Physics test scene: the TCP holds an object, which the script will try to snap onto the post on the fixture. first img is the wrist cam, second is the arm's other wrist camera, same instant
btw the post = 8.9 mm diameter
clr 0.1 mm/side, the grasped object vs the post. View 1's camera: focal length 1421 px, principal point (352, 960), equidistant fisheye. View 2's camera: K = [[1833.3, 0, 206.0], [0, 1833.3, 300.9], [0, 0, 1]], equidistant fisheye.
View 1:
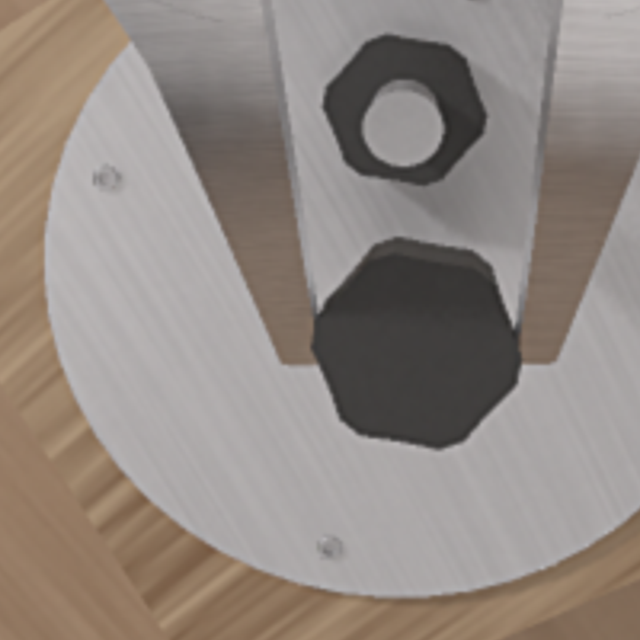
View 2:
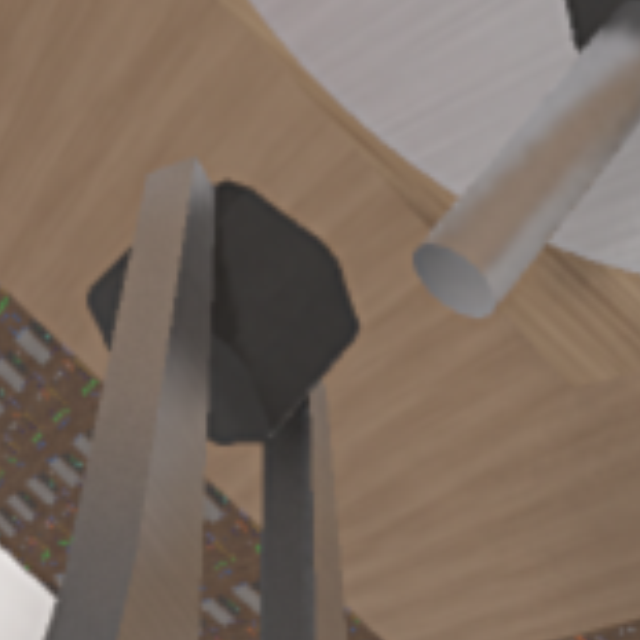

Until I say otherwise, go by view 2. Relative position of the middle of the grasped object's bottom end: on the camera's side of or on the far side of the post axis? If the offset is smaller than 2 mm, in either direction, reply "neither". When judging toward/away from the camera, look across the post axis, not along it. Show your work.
Leading end at (269, 264), post at (453, 281)
Gap along the axis ≈ 1.4 mm
Pushed straight on, it lands at (277, 255)
Its miss has a component of 95.6 px away from the camera
Scale that way ≈ 5.03 px/mm
Offset = 95.6 / 5.03 = 19.0 mm
=> Far side

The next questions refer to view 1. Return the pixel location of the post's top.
(403, 128)

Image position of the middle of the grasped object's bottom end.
(419, 327)

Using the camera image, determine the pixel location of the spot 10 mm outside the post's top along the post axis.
(402, 134)

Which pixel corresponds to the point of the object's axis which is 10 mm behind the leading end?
(417, 344)

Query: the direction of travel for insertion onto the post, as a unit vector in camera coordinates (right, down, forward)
[0.04, -0.61, 0.79]

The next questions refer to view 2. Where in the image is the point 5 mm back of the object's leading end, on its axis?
(239, 298)

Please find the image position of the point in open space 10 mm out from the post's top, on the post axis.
(390, 357)

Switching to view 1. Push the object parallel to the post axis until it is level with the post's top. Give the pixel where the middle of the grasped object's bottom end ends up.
(419, 324)
